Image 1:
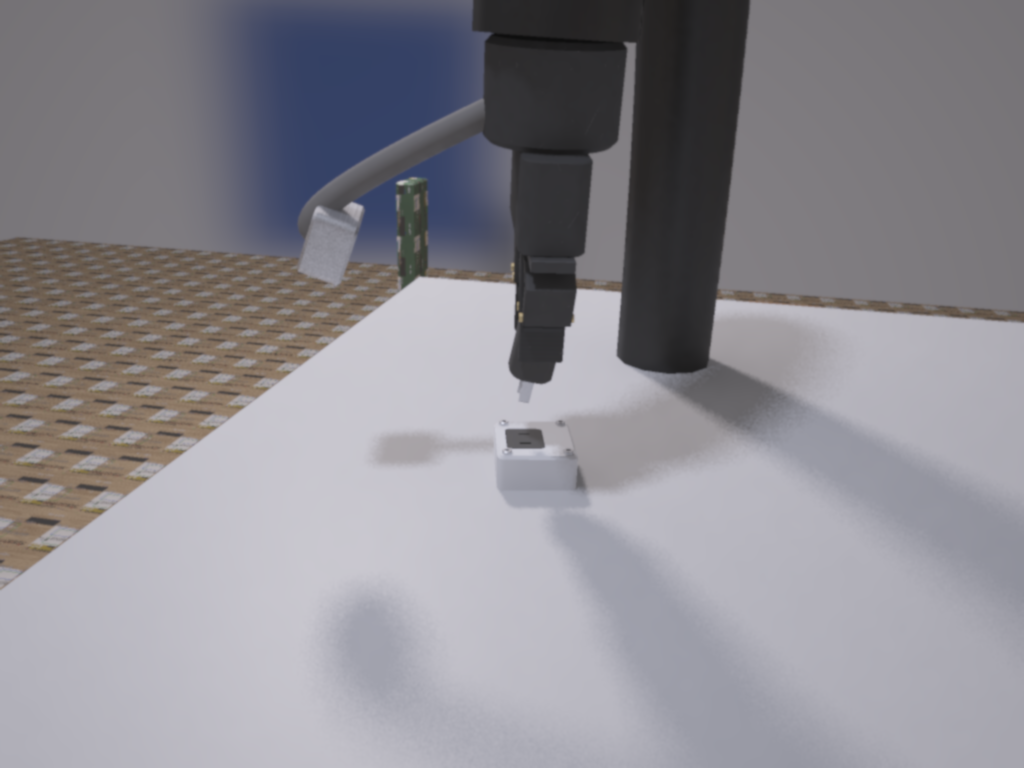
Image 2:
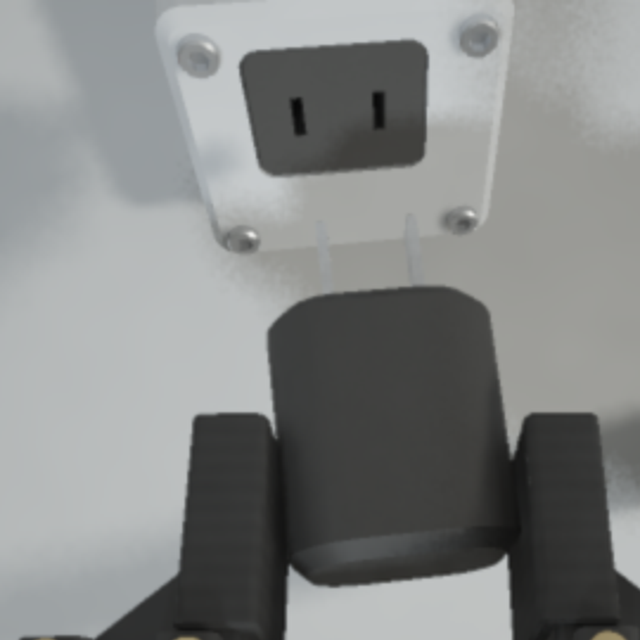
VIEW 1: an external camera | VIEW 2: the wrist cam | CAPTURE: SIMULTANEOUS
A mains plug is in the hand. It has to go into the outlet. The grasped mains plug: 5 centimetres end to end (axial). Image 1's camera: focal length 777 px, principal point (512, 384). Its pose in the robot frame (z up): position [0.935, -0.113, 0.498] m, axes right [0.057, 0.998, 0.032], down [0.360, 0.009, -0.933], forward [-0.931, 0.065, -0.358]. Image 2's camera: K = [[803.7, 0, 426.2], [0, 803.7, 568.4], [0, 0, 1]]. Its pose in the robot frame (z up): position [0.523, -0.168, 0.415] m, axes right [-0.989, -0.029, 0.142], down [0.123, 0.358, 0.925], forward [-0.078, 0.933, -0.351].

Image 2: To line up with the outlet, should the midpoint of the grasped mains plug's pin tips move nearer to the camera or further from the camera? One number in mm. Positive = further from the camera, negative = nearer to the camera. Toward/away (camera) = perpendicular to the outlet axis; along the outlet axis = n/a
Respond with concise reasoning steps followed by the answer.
Image 2: tip at (365, 229), outlet at (338, 114)
Image 1: tip at (522, 397), outlet at (524, 438)
Let g be the gap along the axis, d the offset away from image 2's camera, and s the offset to the right in image 2
s ≈ 1.5 mm
In image 2 it looks 14.7 mm out along the axis: 0.64 g + 0.77 d - 0.01 s = 14.7
In image 1 it looks 23.6 mm out along the axis: 0.91 g + 0.06 d + 0.42 s = 23.6
Solving: g = 25.4 mm, d = -2.0 mm
So: +2.0
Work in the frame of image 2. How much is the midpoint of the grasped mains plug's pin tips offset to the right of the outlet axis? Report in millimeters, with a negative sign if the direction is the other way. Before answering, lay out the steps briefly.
Tip at (365, 229), outlet at (338, 114)
Gap along the axis ≈ 25.4 mm
Pushed straight in, it lands at (346, 102)
Its miss has a component of 9.8 px to the right
Scale that way ≈ 6.4 px/mm
Offset = 9.8 / 6.4 = 1.5 mm
So: +1.5
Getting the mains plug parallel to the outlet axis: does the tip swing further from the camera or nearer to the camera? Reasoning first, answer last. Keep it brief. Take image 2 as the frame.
Tip at (365, 229)
30 mm back along its center line: (389, 427)
If it were straight, that would be at (392, 407)
The difference has a component of 23.2 px further from the camera
At about 3.95 px/mm, that's 23.2 / 3.95 = 5.9 mm
Its back end leans asin(5.9 / 30) = 11° that way, so its tip points nearer to the camera
So: further
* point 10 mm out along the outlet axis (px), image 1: (525, 423)
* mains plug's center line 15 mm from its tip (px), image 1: (528, 374)
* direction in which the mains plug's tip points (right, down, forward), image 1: [-0.23, 0.91, 0.35]
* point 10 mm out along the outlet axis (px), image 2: (345, 161)
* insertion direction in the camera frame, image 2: [-0.14, -0.93, 0.35]
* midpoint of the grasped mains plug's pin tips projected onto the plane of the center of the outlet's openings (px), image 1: (521, 437)
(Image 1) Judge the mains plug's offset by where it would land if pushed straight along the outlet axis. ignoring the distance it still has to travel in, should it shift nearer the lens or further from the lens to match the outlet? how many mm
nearer the lens, 1.2 mm
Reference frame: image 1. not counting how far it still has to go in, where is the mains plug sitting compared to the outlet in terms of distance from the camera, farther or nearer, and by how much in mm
farther, 1.2 mm
